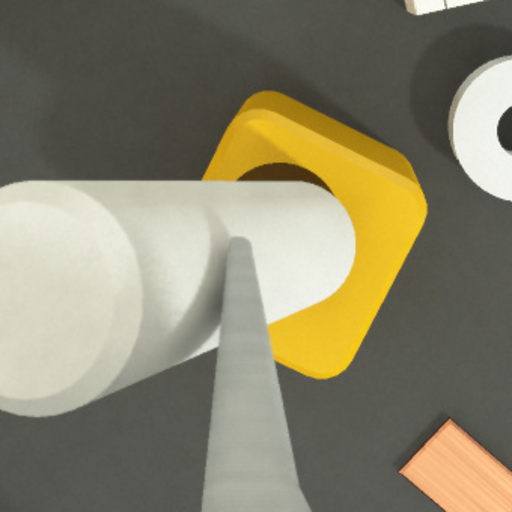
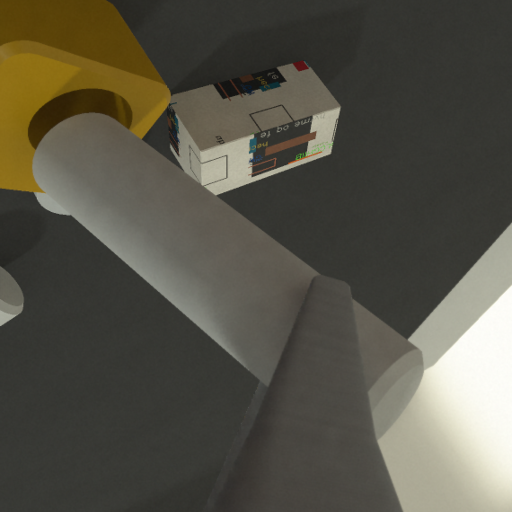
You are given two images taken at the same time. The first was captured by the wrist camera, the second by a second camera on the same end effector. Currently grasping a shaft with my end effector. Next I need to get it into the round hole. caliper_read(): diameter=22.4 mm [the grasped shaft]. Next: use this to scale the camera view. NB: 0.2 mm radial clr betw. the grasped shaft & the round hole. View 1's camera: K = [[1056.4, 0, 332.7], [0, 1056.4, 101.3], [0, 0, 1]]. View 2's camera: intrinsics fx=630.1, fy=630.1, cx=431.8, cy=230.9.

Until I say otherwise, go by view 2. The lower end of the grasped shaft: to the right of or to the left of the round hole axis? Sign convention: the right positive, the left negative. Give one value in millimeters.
-3.7
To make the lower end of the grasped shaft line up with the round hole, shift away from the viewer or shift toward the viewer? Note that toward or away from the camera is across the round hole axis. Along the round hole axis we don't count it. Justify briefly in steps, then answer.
View 2: tip at (77, 152), round hole at (82, 125)
View 1: tip at (297, 243), round hole at (279, 222)
Let g be the gap along the axis, d the offset away from view 2's camera, and s the offset to the right in view 2
s ≈ -3.7 mm
In view 2 it looks 5.0 mm out along the axis: 0.75 g + 0.67 d + 0.01 s = 5.0
In view 1 it looks 3.9 mm across the axis (right is positive): 0.84 d - 0.55 s = 3.9
Solving: g = 4.7 mm, d = 2.2 mm
Answer: Toward
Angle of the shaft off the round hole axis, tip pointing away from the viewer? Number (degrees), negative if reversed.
+9
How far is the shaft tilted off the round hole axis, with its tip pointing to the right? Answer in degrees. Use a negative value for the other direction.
-15
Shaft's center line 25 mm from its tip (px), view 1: (255, 251)
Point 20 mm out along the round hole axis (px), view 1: (274, 250)
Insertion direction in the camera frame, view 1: [0.00, -0.12, 0.99]
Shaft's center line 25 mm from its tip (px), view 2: (145, 207)
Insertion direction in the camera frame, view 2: [-0.58, -0.75, 0.32]
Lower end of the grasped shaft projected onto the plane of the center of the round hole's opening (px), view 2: (69, 138)
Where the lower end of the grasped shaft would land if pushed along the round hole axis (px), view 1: (298, 236)
